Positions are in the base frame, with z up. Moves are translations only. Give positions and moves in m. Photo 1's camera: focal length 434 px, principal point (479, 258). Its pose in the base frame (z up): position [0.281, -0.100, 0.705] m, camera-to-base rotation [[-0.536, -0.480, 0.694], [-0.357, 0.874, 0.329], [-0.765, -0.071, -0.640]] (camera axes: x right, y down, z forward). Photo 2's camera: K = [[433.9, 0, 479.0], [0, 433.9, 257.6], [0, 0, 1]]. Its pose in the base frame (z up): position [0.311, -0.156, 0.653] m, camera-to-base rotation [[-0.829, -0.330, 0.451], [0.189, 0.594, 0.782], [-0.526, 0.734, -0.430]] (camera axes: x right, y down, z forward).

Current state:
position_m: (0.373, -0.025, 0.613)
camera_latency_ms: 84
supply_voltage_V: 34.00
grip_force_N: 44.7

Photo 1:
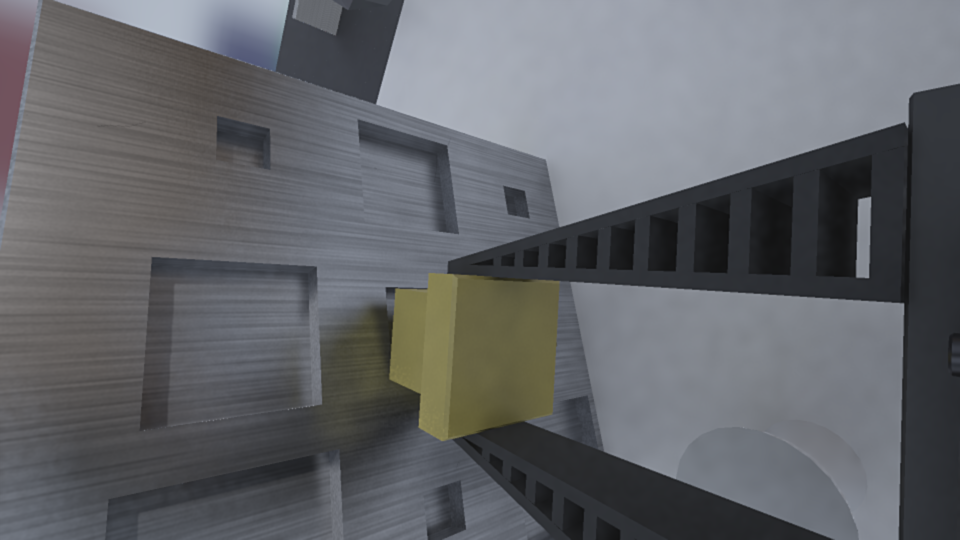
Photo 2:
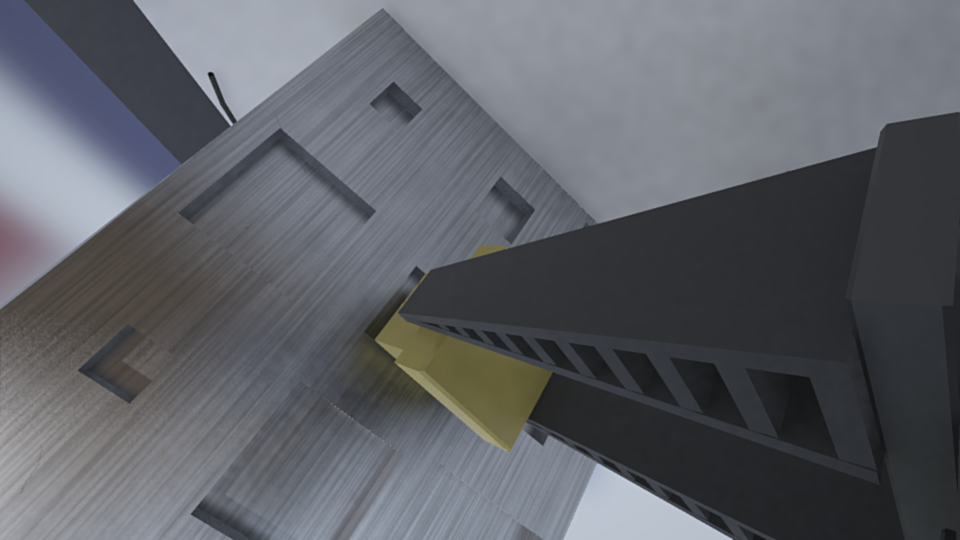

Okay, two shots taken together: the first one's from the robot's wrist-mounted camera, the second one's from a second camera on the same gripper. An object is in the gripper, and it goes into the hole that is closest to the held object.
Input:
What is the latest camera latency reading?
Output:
84 ms
